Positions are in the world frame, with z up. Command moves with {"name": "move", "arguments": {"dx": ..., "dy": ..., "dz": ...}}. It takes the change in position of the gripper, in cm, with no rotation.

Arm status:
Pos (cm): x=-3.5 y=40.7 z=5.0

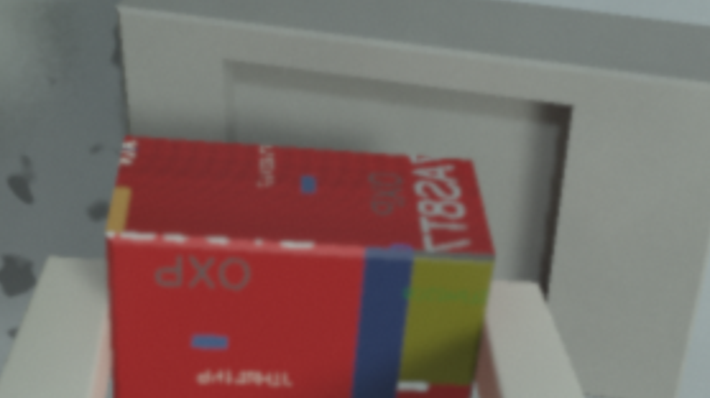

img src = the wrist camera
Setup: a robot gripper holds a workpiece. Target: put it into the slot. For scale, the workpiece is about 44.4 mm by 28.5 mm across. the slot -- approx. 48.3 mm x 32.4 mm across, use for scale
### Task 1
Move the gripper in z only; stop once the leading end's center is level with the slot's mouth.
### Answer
{"name": "move", "arguments": {"dx": 0.0, "dy": 0.0, "dz": -1.4}}
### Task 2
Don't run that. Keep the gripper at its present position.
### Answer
{"name": "move", "arguments": {"dx": 0.0, "dy": 0.0, "dz": 0.0}}
